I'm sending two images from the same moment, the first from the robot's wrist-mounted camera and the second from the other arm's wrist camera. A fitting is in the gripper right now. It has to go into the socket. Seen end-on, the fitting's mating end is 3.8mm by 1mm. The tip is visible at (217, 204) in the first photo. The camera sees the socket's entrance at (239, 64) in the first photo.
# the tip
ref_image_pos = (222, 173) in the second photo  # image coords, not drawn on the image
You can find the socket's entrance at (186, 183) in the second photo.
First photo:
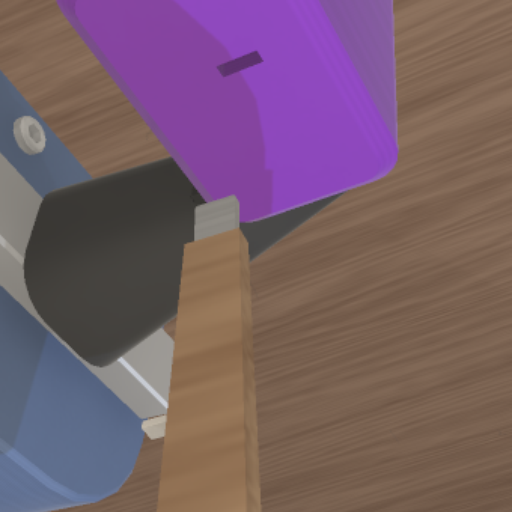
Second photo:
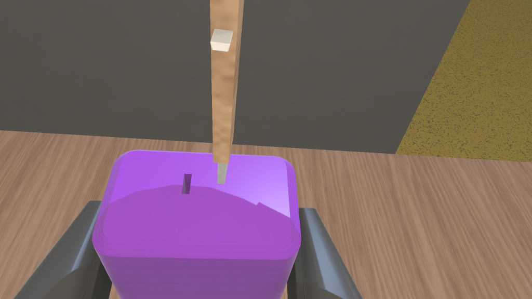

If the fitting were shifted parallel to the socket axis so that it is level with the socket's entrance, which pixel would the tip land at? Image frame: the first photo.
(225, 132)
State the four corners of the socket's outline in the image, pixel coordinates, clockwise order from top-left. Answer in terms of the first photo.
(215, 66), (256, 50), (263, 61), (223, 77)
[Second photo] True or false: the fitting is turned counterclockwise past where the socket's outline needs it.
False
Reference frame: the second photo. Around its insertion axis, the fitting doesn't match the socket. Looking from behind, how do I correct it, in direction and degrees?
Counter-clockwise by 5.1°
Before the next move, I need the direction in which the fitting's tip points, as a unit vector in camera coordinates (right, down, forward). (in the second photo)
[-0.11, 0.70, 0.71]
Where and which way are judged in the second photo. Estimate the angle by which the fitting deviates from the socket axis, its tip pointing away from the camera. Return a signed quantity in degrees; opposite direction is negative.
-3.5
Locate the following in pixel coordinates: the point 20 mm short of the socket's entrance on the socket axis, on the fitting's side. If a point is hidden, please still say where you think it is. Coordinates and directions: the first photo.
(224, 222)
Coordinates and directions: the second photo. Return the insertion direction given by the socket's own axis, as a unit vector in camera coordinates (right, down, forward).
[-0.11, 0.65, 0.75]
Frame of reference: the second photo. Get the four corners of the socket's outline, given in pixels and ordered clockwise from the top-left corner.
(184, 173), (191, 174), (189, 194), (181, 193)
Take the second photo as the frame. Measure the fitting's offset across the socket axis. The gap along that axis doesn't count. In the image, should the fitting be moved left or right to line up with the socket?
Left
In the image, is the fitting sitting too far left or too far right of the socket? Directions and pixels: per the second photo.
Right
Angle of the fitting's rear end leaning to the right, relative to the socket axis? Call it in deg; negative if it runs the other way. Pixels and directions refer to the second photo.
0.5
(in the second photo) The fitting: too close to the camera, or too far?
Too close
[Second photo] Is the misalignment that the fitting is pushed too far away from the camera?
No
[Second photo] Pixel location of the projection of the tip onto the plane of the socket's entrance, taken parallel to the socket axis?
(221, 210)
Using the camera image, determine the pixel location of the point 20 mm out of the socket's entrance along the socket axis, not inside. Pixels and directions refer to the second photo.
(178, 92)
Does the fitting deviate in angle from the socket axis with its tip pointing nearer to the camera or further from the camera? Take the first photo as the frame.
further
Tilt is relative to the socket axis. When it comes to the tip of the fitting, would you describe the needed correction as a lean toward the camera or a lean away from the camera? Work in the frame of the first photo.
Toward
